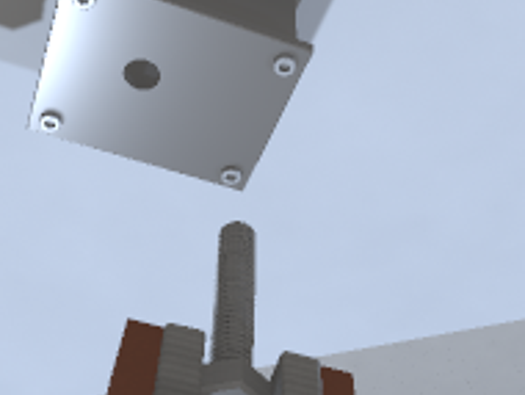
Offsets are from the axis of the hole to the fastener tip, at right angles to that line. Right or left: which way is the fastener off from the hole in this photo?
It's off to the right.
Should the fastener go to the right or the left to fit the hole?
It should go to the left.
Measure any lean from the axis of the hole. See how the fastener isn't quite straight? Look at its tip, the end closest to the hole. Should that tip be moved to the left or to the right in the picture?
Left
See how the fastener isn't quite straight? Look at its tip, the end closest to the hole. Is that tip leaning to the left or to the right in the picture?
Right
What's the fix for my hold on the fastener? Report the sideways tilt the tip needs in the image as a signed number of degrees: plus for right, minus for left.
-2°
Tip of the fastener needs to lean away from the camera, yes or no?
No
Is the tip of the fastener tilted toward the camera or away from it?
away
